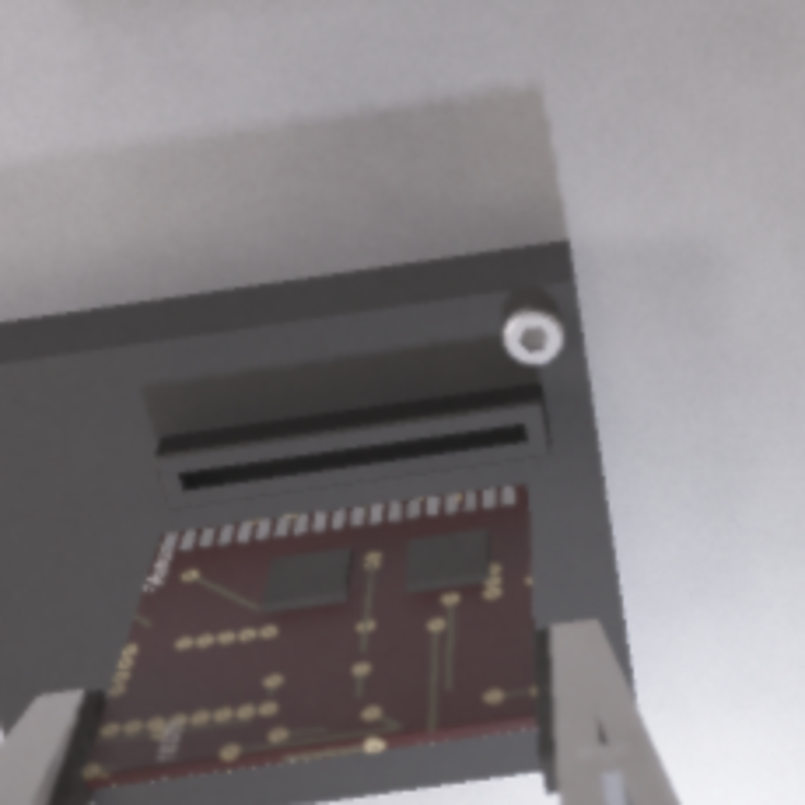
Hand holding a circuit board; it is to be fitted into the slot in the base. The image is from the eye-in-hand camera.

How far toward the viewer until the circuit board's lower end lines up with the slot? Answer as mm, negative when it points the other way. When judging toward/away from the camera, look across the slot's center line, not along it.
-1.0
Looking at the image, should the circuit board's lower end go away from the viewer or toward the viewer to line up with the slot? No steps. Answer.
away
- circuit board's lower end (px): [345, 514]
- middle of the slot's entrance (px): [353, 457]
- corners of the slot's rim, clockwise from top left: [177, 472], [525, 422], [528, 442], [182, 491]
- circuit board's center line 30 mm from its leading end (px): [321, 684]
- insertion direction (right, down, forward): [-0.06, -0.49, 0.87]
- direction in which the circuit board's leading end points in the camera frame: [-0.06, -0.49, 0.87]
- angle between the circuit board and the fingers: 0°
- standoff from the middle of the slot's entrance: 14.3 mm
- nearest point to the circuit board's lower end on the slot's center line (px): [344, 522]
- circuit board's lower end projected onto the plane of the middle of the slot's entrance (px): [354, 449]
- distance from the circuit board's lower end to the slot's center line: 1.0 mm
